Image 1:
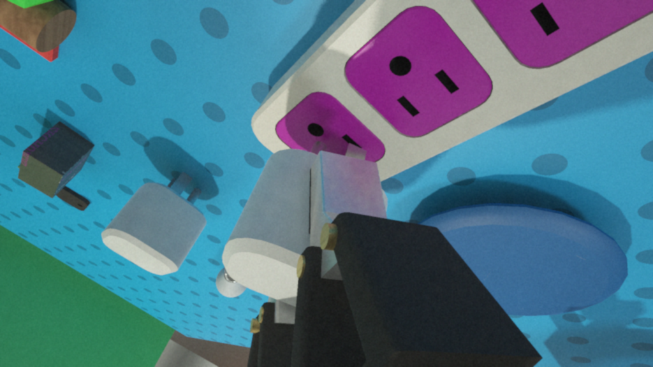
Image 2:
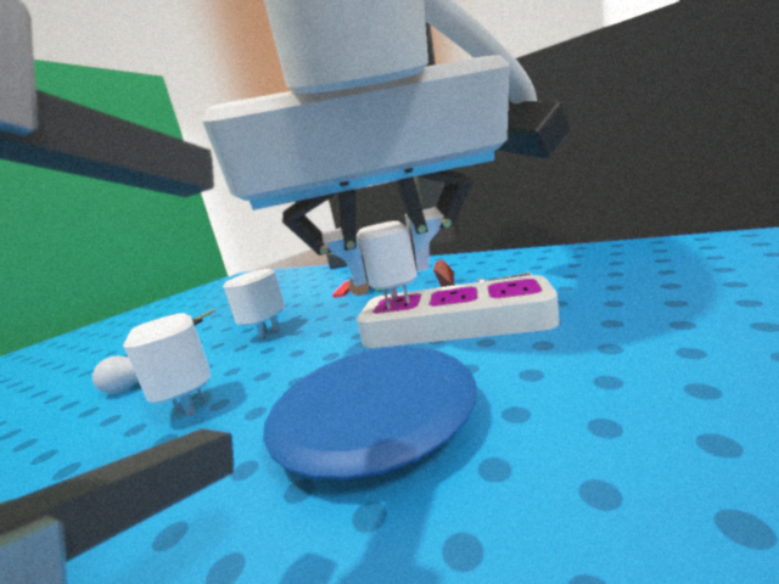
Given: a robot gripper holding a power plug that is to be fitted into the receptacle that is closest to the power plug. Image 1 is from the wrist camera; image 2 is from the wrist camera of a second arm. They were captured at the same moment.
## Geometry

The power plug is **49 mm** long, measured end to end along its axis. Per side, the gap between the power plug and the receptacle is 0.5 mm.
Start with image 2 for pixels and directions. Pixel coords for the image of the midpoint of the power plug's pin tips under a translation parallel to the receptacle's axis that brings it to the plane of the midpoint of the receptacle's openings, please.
x=397, y=305

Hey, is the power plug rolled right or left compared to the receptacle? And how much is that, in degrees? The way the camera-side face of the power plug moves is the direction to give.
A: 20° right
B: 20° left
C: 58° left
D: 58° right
A

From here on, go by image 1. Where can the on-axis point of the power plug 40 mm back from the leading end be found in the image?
x=301, y=256

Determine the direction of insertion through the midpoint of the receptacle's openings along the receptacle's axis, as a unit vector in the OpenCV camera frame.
[0.29, -0.73, 0.62]

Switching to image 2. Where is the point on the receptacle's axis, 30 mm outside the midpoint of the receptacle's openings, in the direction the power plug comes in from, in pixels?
x=388, y=259

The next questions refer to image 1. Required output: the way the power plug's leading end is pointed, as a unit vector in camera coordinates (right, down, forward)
[0.25, -0.75, 0.61]

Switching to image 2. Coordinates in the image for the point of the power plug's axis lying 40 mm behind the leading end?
x=383, y=242

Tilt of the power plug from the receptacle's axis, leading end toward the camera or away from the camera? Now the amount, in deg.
Away, 2°

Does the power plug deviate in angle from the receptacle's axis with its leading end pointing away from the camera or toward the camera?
Away

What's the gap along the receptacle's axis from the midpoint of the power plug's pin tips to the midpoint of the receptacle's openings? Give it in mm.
2.1 mm

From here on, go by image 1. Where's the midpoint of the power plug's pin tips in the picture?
x=336, y=152

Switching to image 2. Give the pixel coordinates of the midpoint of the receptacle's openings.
x=397, y=303

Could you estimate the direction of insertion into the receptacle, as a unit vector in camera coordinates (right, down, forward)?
[0.20, 0.94, 0.27]

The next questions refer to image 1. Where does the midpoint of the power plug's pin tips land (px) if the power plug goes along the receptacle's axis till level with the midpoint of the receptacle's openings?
x=338, y=148

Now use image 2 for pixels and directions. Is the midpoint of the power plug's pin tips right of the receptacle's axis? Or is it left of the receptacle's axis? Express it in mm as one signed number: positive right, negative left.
-0.7

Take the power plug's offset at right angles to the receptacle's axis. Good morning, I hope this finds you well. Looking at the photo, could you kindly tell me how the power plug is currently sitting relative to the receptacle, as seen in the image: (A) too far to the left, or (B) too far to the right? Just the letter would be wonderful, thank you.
A

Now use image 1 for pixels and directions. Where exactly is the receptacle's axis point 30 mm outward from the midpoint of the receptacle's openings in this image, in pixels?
x=298, y=209

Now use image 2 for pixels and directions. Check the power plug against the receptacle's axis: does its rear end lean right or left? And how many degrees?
0°

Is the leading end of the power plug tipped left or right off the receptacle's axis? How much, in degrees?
0°

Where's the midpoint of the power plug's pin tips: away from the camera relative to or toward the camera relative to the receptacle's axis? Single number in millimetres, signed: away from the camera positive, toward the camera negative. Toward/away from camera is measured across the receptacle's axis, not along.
-4.2

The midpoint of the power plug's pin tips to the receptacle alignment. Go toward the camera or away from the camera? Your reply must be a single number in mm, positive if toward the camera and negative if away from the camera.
-4.2

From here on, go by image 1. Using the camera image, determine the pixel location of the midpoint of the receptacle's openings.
x=328, y=141

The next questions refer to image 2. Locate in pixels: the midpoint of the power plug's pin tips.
x=396, y=302
